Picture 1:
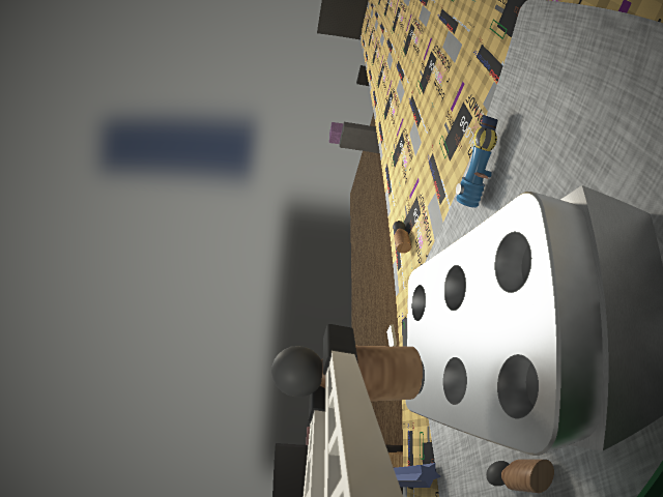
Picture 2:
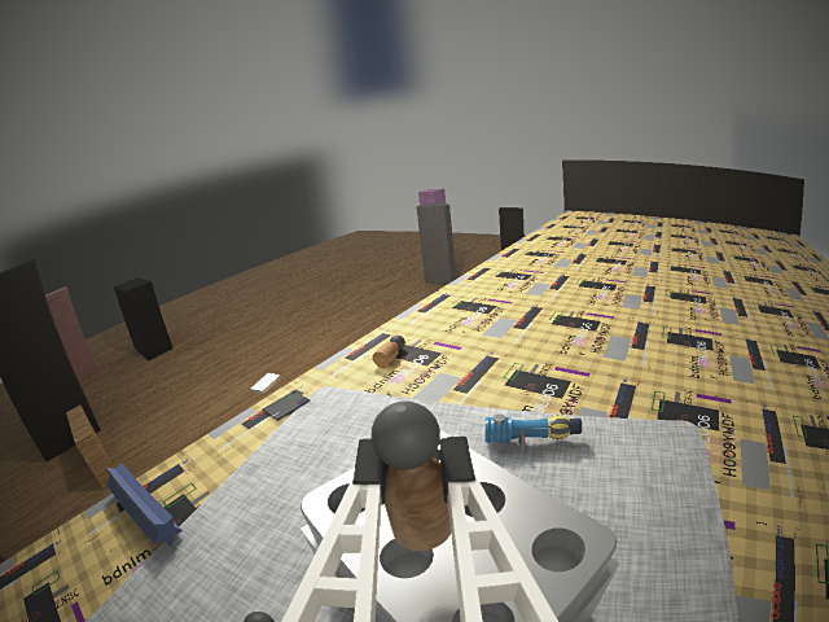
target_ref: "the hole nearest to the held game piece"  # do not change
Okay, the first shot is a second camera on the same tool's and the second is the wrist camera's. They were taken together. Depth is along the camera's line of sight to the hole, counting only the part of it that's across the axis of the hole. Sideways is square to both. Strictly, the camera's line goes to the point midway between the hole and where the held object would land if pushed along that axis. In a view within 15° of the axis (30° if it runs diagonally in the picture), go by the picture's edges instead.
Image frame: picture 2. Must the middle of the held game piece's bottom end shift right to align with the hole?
no

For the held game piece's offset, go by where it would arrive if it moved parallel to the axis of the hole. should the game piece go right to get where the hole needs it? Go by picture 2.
no

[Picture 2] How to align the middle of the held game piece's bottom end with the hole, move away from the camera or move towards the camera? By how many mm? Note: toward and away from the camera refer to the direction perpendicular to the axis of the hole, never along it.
away, 4.8 mm

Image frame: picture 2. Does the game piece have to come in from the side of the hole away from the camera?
No
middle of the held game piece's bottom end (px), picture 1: [411, 372]
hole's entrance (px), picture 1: [454, 380]
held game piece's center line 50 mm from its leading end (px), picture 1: [291, 371]
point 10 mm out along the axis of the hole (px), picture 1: [435, 381]
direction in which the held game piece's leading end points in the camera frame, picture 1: [0.99, 0.09, 0.12]
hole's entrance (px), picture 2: [406, 555]
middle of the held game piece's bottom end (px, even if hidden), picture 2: [422, 526]
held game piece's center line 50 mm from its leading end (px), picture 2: [404, 429]
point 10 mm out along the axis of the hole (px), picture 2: [403, 543]
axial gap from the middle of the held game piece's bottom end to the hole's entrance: 26.0 mm
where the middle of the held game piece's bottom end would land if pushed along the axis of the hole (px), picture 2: [428, 560]
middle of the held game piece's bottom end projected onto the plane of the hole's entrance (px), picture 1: [463, 370]

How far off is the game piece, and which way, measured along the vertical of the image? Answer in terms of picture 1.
4.5 mm toward the top

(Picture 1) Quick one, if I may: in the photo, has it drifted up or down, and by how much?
Up, 4.5 mm
